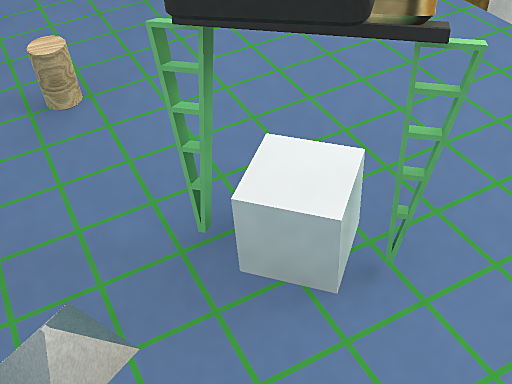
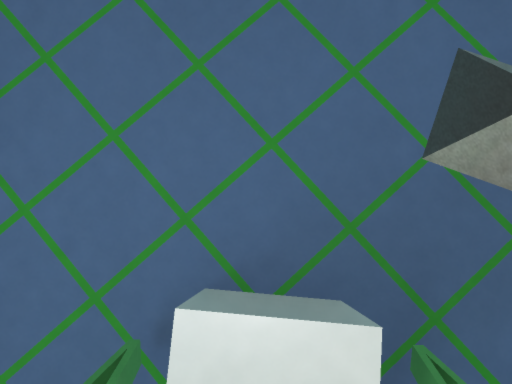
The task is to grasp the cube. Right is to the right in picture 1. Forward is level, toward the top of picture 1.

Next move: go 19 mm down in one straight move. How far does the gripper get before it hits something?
About 7 mm
